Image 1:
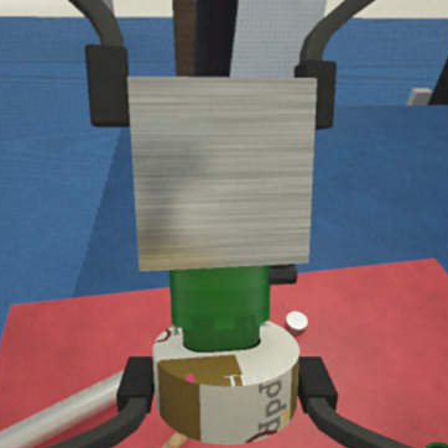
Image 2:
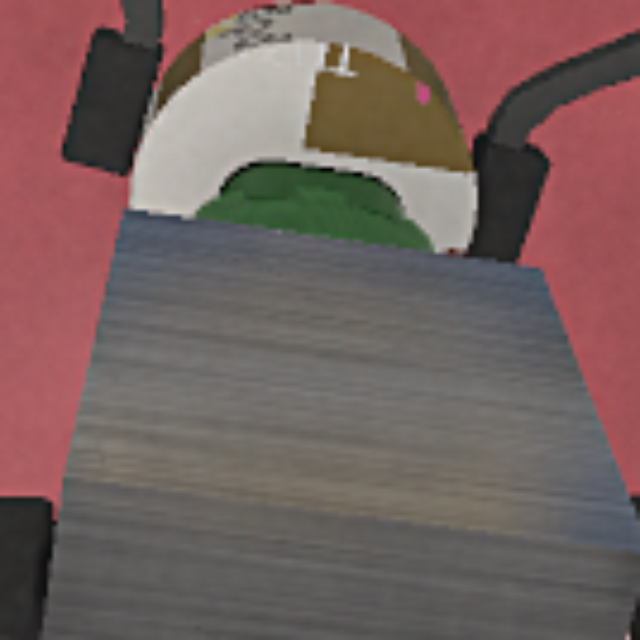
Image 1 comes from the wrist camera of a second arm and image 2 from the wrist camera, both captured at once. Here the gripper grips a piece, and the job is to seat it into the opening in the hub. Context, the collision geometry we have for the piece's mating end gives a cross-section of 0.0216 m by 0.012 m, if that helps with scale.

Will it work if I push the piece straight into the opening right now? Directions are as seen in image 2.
Yes. It's lined up and straight, so push it straight in.
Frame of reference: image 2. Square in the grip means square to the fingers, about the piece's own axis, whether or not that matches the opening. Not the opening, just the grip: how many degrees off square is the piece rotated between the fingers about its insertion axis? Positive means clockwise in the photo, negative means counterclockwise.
9°
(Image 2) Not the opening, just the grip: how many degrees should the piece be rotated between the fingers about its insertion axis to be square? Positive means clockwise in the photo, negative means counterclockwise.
-9°
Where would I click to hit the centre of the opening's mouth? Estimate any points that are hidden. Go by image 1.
(221,340)
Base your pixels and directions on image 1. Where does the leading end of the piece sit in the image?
(221,340)
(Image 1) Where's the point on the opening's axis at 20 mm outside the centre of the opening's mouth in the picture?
(221,271)
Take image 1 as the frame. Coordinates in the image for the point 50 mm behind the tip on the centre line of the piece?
(219,155)
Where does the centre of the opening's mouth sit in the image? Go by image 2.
(310,215)
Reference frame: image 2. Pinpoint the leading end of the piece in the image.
(311,215)
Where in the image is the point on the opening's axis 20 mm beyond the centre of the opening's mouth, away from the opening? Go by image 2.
(315,300)
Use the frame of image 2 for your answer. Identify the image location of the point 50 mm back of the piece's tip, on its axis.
(329,482)
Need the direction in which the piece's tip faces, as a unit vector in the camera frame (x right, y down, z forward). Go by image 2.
[-0.02, -0.33, 0.94]
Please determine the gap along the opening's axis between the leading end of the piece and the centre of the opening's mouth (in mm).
0 mm
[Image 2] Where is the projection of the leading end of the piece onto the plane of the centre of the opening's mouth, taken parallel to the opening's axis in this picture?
(311,215)
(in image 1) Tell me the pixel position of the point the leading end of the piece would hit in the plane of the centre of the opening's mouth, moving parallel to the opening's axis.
(221,340)
